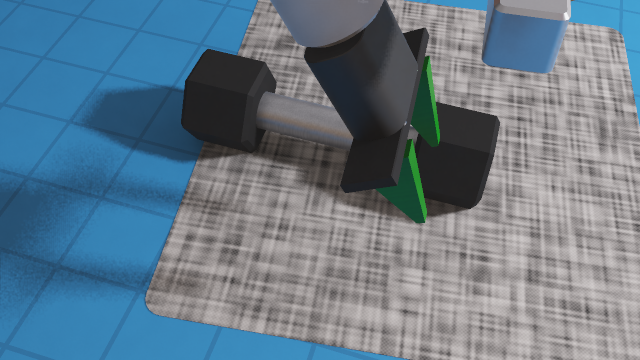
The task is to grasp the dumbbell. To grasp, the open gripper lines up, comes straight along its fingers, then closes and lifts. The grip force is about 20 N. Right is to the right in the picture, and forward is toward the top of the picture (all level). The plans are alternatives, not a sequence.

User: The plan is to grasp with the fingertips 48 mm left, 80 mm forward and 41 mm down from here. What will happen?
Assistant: It slips out of the fingers as they lift.

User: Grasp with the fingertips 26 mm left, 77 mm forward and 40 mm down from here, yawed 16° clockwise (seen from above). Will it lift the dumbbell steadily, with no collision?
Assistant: No

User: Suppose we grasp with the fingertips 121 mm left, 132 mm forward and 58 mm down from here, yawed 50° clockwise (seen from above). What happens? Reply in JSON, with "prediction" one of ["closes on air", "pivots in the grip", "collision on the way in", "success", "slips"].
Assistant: {"prediction": "slips"}

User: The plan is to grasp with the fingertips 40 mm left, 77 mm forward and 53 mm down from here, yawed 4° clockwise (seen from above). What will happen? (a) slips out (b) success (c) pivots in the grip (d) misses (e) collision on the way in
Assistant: b
